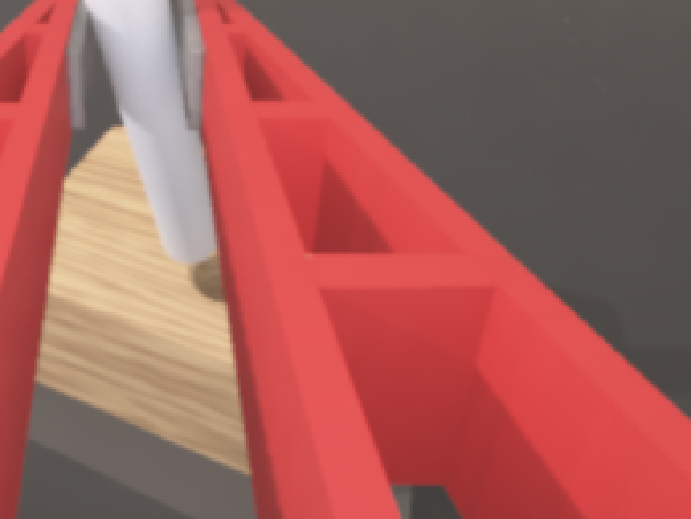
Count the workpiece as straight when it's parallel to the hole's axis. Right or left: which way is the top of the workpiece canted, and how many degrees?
Left, 9 degrees
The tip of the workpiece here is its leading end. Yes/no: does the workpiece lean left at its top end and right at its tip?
yes
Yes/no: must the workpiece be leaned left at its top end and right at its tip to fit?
no
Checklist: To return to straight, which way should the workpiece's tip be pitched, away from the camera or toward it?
The tip should be pitched 18° toward the camera.
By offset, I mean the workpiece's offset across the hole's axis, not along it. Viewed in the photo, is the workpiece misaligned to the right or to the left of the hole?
Left
